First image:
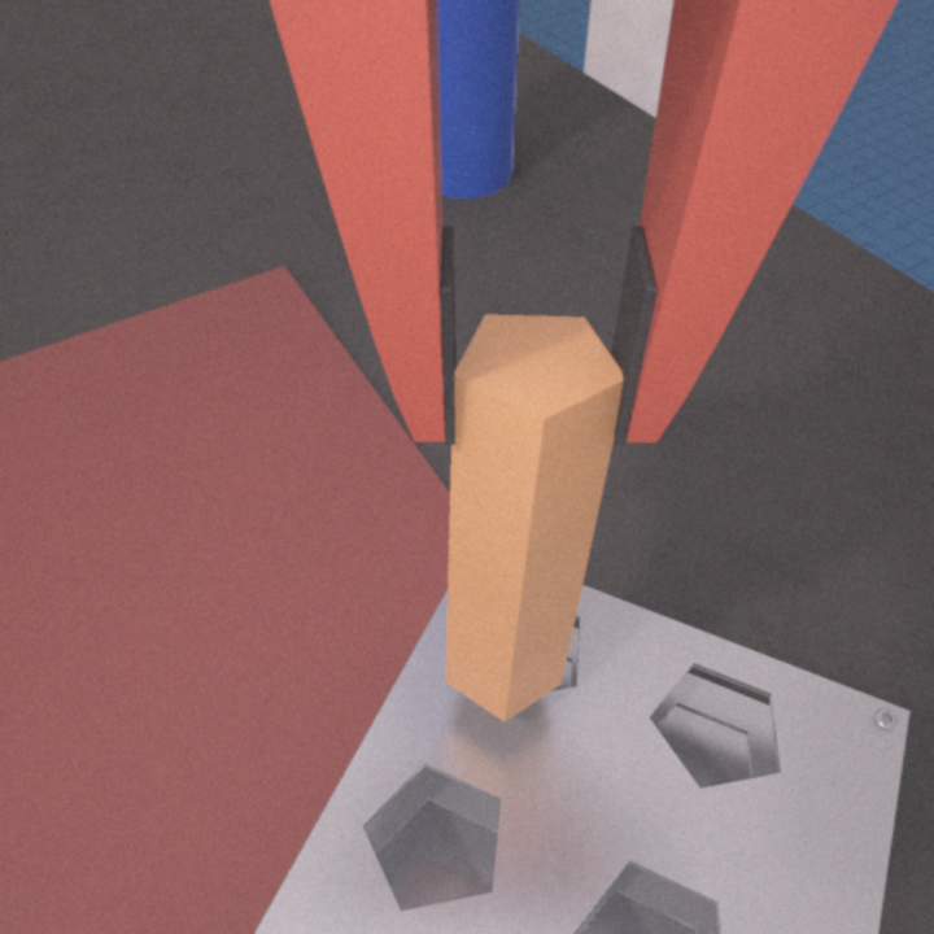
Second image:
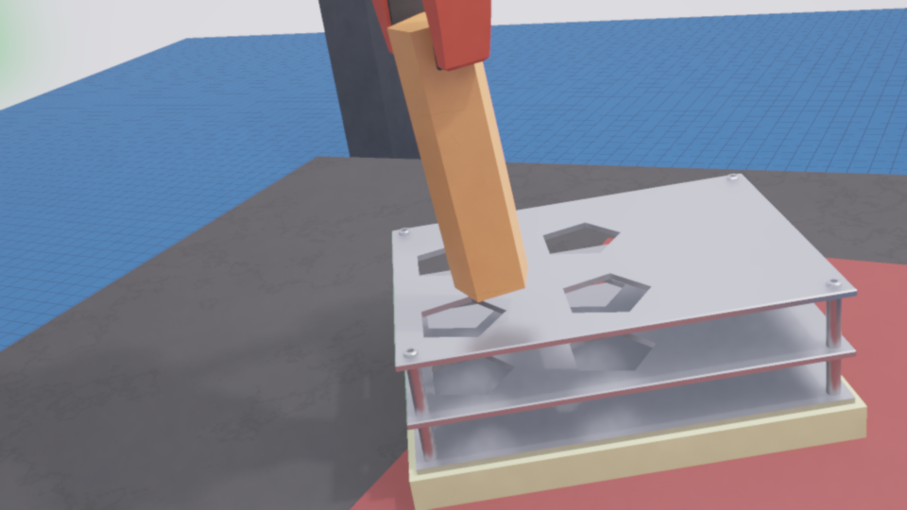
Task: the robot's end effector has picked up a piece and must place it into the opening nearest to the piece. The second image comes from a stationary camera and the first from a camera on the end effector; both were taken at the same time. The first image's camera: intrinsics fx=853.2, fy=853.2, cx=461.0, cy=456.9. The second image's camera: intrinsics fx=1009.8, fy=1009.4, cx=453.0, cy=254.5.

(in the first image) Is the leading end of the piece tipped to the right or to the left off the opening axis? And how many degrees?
Left, 1 deg
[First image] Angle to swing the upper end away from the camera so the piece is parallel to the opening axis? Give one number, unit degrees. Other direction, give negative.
-4
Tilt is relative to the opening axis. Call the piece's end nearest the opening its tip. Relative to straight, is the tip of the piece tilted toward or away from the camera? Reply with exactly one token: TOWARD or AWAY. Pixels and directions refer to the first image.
TOWARD
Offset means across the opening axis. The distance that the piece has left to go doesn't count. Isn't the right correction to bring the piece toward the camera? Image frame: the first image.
No
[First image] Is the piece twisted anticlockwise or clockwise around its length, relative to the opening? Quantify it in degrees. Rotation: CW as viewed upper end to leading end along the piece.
Anticlockwise, 25 deg
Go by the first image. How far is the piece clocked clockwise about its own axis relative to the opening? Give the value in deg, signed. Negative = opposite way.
-25
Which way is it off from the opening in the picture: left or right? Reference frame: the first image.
Left
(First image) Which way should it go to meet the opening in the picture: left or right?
Right
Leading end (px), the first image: (502, 666)
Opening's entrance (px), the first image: (526, 645)
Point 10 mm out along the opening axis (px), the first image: (528, 625)
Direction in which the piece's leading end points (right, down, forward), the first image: [-0.03, 0.70, 0.71]
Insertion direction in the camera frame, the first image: [0.01, 0.65, 0.76]
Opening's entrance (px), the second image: (460, 318)
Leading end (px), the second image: (494, 281)
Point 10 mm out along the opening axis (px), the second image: (455, 292)
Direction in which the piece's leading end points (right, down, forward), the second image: [0.23, 0.89, 0.40]
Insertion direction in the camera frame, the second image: [0.15, 0.90, 0.41]
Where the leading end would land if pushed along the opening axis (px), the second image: (498, 312)
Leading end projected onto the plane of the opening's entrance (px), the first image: (501, 689)
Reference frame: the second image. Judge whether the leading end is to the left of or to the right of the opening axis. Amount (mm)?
Right, 13.8 mm
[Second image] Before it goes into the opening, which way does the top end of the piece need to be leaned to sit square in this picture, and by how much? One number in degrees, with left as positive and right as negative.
-5°
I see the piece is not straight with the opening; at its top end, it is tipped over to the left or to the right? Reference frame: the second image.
It is tipped to the left.
